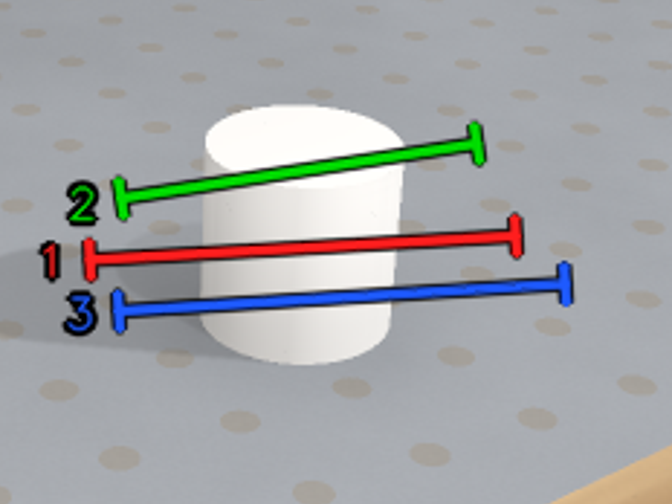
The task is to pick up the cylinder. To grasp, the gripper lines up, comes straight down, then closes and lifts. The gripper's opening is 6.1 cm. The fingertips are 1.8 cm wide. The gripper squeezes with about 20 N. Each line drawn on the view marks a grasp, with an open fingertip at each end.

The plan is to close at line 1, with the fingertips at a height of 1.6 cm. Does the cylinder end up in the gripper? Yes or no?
Yes
